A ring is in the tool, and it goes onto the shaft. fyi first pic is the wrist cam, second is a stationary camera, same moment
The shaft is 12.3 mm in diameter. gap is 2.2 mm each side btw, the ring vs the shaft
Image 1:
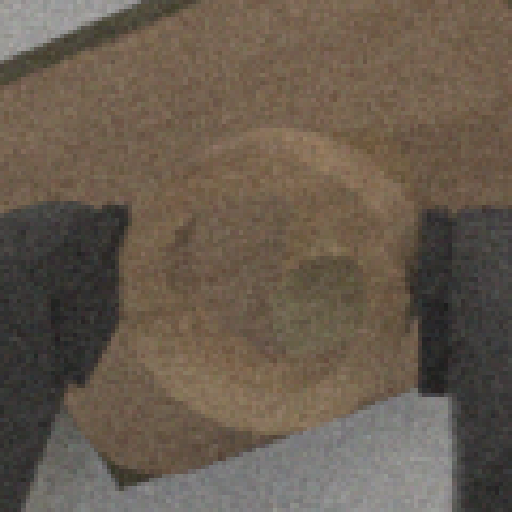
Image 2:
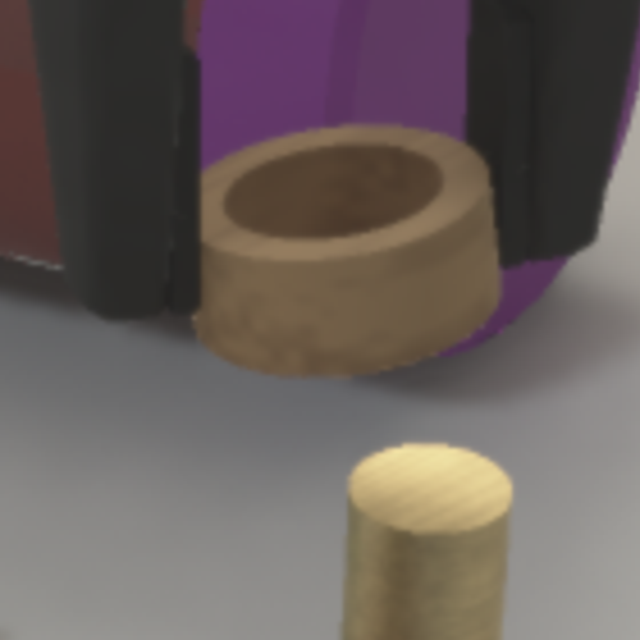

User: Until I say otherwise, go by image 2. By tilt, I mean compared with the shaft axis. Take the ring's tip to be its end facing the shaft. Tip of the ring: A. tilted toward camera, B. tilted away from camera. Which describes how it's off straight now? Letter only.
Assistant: A

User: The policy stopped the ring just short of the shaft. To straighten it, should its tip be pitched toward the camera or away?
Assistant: Its tip should be pitched away from the camera.

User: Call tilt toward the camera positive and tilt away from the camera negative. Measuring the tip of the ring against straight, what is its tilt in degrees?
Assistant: +4°

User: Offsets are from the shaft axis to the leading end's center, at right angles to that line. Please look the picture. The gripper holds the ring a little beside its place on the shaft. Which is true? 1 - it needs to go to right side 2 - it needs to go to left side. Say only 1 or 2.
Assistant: 1

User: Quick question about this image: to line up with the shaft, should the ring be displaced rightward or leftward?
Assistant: It should be displaced rightward.

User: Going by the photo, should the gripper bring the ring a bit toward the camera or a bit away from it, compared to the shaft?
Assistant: A bit toward the camera, 7.9 mm.

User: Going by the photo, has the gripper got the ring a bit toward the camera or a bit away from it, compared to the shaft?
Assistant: A bit away from the camera, 7.9 mm.

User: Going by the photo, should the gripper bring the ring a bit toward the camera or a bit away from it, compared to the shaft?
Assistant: A bit toward the camera, 7.9 mm.

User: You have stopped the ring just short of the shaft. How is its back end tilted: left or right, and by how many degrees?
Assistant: Left, 9°

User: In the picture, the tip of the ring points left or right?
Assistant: right

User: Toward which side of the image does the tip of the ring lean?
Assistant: Right
